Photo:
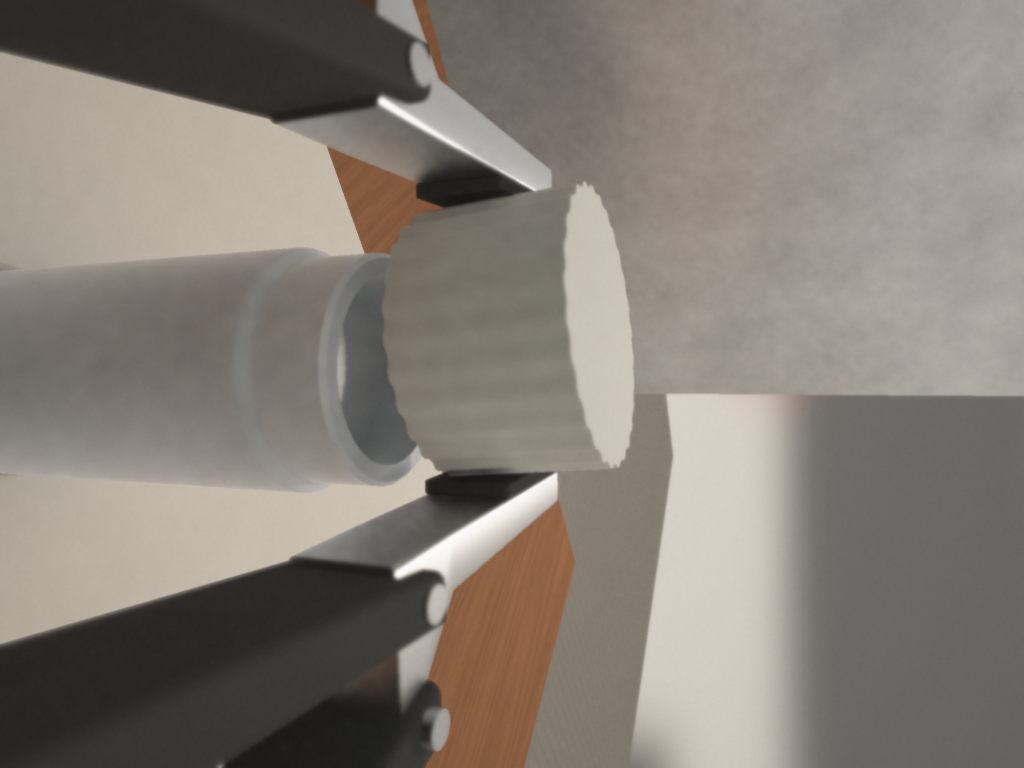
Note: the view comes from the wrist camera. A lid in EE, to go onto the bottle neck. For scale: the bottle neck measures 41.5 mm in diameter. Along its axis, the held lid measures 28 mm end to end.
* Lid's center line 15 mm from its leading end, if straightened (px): (531,342)
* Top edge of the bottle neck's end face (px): (390,258)
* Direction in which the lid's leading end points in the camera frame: [-0.94, 0.09, 0.34]

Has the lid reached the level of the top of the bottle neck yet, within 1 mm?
No

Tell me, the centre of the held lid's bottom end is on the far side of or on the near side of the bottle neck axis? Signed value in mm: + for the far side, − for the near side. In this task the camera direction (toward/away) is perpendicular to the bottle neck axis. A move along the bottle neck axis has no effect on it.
3

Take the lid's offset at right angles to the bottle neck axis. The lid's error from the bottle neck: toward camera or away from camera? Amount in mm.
Away from camera, 3 mm.
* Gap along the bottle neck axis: 10 mm
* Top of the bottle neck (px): (393,369)

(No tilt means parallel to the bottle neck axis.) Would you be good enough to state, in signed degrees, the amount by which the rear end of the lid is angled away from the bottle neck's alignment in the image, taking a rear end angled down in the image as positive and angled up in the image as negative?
-5°

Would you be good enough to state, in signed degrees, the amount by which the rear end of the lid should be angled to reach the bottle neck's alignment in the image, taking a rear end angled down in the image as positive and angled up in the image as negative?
+5°

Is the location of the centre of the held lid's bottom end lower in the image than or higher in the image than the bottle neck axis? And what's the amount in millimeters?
Higher, 4 mm
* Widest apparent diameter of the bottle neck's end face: 223 px
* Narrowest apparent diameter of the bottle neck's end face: 116 px
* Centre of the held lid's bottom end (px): (451,344)
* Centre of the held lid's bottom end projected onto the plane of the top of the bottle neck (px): (399,345)
